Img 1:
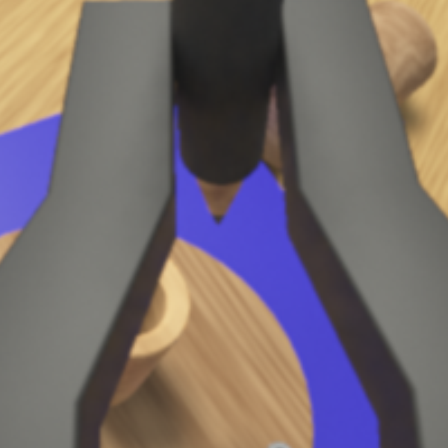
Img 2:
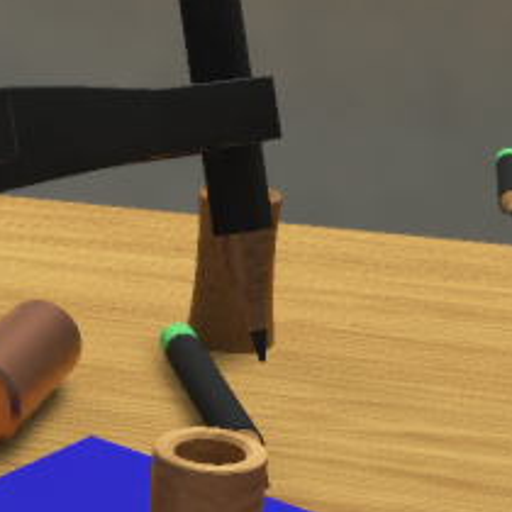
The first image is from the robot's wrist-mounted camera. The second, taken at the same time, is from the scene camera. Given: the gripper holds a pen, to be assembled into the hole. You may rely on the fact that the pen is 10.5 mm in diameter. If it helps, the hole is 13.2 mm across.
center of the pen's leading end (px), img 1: (217, 221)
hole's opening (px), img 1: (129, 296)
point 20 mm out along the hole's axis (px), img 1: (162, 241)
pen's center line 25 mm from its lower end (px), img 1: (221, 138)
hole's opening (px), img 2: (210, 448)
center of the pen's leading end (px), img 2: (262, 362)
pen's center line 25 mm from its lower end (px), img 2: (241, 220)
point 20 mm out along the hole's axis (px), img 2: (217, 344)
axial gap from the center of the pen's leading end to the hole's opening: 19 mm
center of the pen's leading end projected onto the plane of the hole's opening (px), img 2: (254, 465)
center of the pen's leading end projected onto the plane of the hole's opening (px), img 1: (180, 275)

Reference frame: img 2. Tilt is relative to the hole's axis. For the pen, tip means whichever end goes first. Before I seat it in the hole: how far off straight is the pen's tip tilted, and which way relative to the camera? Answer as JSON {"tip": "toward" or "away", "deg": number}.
{"tip": "toward", "deg": 14}

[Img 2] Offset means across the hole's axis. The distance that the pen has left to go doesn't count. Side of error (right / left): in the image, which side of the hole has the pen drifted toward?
Right

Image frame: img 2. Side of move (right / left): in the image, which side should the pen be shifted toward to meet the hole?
Left

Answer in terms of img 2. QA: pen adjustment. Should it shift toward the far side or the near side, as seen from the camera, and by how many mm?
Far side, 6 mm

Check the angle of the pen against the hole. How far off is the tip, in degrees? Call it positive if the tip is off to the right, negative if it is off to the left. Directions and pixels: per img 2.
+12°

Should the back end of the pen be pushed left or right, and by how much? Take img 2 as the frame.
Right, 12°

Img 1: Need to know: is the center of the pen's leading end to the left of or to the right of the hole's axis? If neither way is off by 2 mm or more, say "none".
right

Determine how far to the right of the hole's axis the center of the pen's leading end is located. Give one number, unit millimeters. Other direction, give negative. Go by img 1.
9
